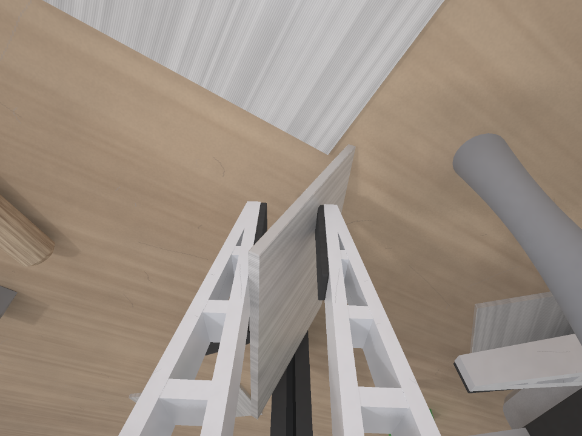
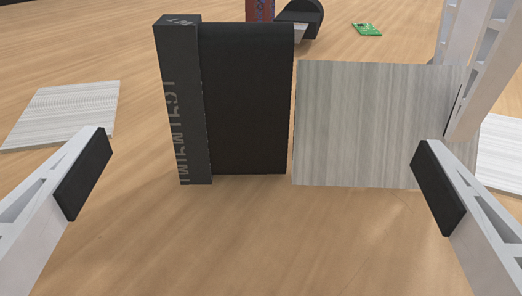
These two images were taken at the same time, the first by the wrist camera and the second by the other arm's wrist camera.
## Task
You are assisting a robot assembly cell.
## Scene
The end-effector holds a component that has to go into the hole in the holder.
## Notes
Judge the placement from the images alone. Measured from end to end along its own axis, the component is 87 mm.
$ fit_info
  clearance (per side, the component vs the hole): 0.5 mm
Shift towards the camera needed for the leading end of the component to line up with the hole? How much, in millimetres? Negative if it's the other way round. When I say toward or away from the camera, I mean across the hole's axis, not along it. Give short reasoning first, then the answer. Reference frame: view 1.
View 1: leading end at (291, 353), hole at (290, 374)
View 2: leading end at (294, 123), hole at (288, 108)
Let g be the gap along the axis, d the offset away from view 1's camera, and s the offset to the right in view 1
s ≈ -0.4 mm
In view 1 it looks 8.3 mm out along the axis: 0.39 g + 0.92 d = 8.3
In view 2 it looks 2.8 mm out along the axis: 0.99 g - 0.04 d + 0.1 s = 2.8
Solving: g = 3.2 mm, d = 7.7 mm
Final answer: 7.7

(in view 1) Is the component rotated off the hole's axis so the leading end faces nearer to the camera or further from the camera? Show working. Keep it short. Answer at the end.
Leading end at (291, 353)
50 mm back along its center line: (301, 278)
If it were straight, that would be at (295, 281)
The difference has a component of 3.7 px further from the camera
At about 2.38 px/mm, that's 3.7 / 2.38 = 1.6 mm
Its back end leans asin(1.6 / 50) = 2° that way, so its leading end points nearer to the camera
Final answer: Nearer

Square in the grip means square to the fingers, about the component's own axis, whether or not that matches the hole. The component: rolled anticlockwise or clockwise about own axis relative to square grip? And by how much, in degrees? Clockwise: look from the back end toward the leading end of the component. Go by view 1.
27° clockwise

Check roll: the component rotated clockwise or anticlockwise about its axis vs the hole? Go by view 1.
Clockwise

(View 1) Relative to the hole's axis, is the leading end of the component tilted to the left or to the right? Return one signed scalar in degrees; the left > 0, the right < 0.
2

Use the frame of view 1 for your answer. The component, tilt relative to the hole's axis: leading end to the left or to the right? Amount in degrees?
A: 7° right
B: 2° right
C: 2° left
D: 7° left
C
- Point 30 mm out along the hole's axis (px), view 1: (293, 338)
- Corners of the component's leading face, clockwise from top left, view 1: (316, 303), (321, 305), (257, 419), (251, 415)
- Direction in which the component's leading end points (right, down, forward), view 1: [-0.07, 0.77, 0.63]
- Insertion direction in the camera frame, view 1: [-0.03, 0.75, 0.66]
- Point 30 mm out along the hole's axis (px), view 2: (353, 108)
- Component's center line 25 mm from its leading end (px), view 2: (347, 125)
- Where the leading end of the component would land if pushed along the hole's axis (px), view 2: (287, 123)
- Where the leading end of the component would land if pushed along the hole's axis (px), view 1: (291, 356)

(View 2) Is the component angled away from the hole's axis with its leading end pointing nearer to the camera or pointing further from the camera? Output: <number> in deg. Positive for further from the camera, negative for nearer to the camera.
1
